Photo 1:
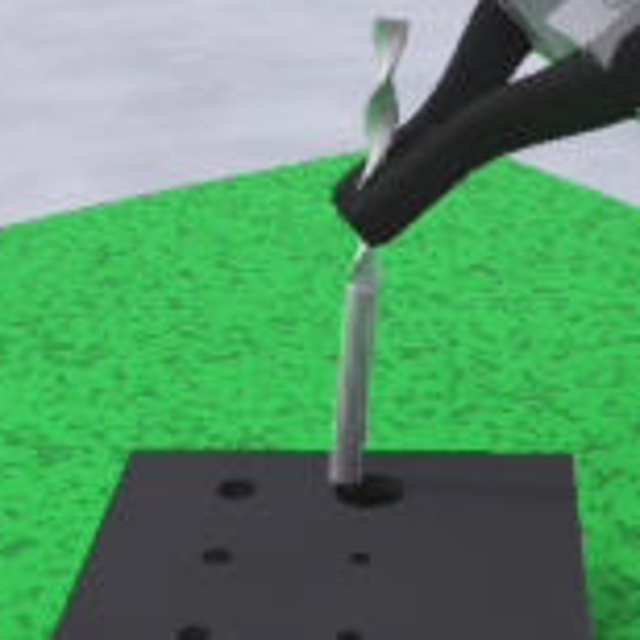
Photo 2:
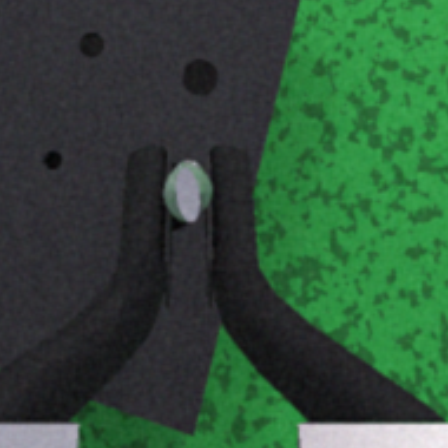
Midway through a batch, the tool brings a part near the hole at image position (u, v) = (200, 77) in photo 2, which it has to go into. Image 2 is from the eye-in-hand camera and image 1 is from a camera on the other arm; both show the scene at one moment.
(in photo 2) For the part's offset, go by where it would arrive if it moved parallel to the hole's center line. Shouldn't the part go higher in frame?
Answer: Yes
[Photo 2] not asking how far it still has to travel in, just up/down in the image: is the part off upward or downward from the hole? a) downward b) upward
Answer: a
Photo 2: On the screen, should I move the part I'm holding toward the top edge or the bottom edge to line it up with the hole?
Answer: top
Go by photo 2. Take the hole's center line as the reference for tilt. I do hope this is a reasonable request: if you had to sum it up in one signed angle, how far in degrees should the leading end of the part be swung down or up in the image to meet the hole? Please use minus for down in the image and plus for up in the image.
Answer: -6°
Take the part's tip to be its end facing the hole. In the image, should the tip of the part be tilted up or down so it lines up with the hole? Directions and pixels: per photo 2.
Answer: down
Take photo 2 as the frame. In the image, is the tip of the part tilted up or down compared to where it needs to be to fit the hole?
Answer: up
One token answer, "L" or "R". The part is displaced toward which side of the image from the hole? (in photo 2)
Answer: L
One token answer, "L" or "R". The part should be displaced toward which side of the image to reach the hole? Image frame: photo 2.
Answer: R
